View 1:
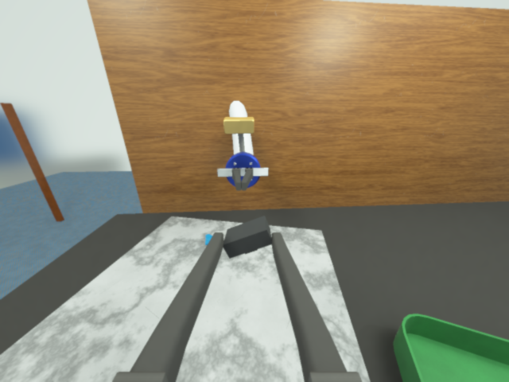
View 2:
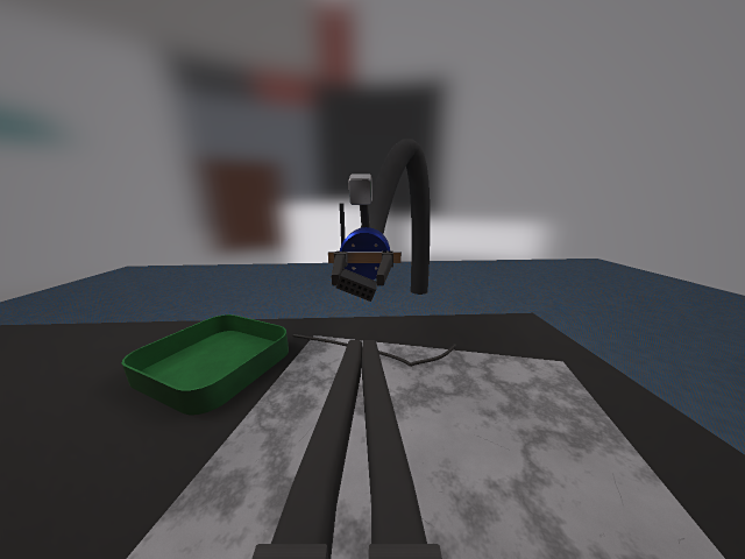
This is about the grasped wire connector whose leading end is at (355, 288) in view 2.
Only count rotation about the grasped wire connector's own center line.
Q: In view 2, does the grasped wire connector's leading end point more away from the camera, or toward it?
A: Toward

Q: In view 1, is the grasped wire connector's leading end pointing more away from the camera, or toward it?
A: Away

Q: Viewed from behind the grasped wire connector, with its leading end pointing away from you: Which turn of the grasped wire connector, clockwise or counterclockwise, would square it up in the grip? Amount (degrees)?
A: 23 deg clockwise

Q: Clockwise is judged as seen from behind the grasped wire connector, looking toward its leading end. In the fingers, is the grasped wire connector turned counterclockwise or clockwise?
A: Counterclockwise
